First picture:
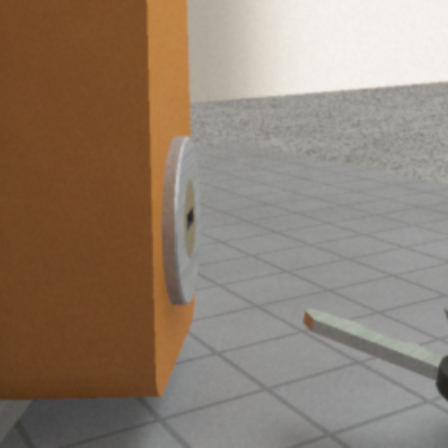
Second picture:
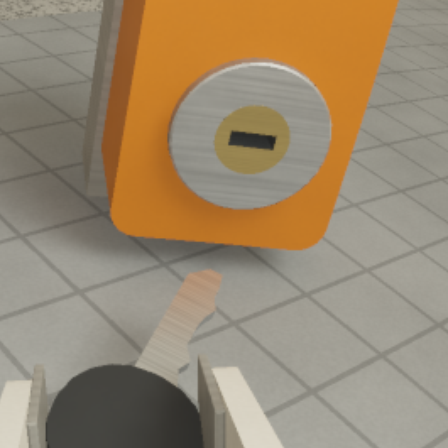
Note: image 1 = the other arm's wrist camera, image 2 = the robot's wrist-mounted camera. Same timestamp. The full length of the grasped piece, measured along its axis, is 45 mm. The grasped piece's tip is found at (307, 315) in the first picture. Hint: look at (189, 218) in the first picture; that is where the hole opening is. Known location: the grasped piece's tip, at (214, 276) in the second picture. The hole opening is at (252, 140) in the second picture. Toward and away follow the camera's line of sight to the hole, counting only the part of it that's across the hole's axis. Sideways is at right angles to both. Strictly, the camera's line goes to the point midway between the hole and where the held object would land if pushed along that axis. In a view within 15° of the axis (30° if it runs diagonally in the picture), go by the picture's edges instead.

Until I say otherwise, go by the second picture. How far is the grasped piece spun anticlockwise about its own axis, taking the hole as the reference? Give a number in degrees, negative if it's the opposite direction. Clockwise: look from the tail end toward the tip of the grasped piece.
-5
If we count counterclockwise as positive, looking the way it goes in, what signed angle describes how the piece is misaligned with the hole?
-5°
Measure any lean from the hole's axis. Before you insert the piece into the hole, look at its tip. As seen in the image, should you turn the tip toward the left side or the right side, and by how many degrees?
The left side, 30 degrees
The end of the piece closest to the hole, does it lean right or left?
It leans right.
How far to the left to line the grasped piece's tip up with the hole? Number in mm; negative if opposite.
-13.9
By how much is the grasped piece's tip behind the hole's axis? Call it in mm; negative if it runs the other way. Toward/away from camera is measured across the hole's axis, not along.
9.3
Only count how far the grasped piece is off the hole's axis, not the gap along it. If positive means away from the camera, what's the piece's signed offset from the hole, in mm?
+9.3 mm
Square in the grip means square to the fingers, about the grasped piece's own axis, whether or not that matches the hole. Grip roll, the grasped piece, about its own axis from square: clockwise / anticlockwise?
Clockwise
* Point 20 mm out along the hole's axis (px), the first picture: (301, 215)
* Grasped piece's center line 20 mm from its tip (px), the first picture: (419, 358)
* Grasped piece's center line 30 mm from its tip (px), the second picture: (138, 413)
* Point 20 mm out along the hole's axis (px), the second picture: (280, 199)
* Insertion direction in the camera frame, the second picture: [-0.08, -0.67, 0.74]
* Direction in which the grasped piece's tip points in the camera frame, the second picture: [0.42, -0.70, 0.58]
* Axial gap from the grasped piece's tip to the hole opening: 20.4 mm
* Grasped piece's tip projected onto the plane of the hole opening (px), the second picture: (194, 209)
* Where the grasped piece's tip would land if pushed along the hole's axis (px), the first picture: (186, 318)
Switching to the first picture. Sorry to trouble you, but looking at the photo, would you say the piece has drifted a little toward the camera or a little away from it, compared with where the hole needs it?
toward
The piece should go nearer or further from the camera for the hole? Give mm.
Further, 3.1 mm.
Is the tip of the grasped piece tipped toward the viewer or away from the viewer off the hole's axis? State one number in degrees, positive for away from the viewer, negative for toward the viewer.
25
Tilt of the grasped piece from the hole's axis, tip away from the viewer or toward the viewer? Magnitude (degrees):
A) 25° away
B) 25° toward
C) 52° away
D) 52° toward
A
